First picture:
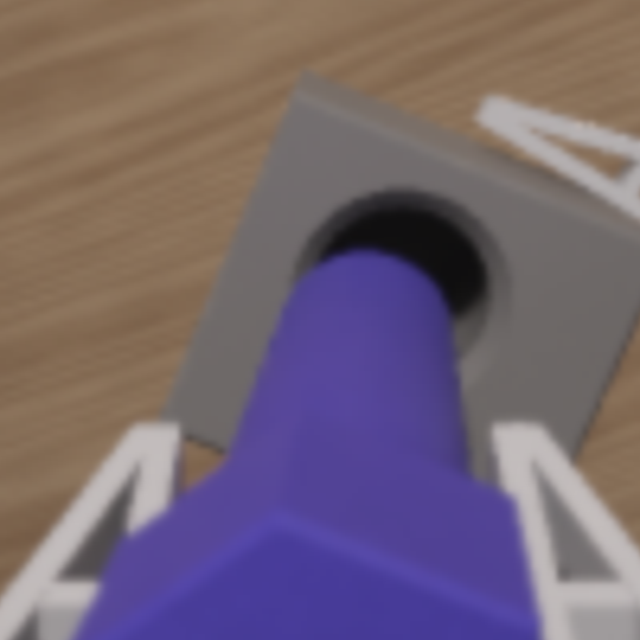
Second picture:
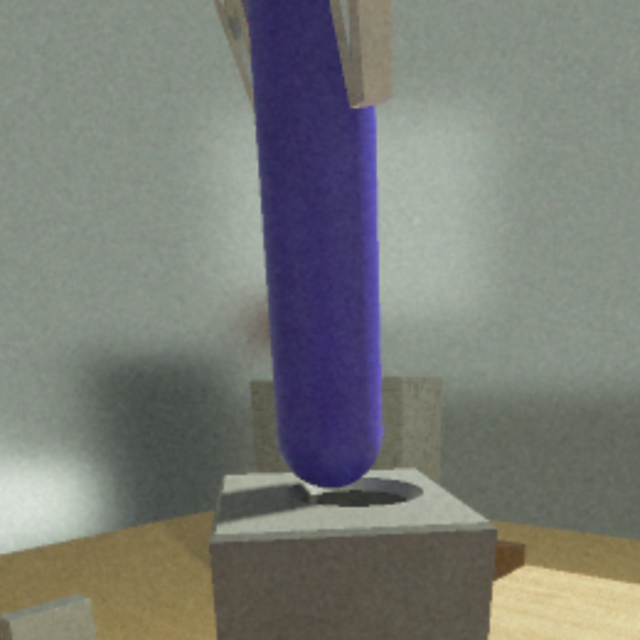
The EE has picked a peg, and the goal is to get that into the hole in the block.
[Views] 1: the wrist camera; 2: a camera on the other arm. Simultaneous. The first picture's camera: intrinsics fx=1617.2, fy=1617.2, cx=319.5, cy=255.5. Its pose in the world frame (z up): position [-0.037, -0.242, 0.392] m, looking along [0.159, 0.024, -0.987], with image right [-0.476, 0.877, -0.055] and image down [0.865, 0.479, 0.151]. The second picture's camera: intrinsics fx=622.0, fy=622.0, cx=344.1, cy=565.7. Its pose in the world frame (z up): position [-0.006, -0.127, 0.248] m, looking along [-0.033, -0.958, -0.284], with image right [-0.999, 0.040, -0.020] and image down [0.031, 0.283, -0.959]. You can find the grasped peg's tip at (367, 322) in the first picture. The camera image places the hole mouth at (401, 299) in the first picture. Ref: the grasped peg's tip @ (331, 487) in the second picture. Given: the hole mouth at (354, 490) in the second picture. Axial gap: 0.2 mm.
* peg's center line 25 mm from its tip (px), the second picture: (324, 327)
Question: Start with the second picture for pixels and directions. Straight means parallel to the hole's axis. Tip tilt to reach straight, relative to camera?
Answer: 2° away from the camera.
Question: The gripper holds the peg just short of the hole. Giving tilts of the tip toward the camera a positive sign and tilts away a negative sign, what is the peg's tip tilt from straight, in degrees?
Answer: +2°
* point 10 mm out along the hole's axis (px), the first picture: (405, 319)
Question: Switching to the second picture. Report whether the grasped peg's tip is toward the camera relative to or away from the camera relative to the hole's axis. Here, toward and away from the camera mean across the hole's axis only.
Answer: away
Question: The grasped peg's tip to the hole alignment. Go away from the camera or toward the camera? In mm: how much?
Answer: 1.8 mm toward
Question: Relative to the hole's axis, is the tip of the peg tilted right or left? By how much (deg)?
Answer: 2° right
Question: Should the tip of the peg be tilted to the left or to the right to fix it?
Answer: The tip should be tilted to the left.
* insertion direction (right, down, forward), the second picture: [0.01, 0.94, 0.33]
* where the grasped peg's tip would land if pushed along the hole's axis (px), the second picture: (332, 488)
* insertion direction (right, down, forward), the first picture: [0.01, -0.16, 0.99]
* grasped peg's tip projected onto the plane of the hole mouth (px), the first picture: (366, 322)
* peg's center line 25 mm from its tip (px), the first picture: (359, 384)
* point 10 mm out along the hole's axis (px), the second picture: (354, 428)
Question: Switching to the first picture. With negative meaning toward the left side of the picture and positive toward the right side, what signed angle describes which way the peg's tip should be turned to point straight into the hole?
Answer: -3°
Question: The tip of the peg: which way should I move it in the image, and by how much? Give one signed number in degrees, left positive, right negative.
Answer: 3°
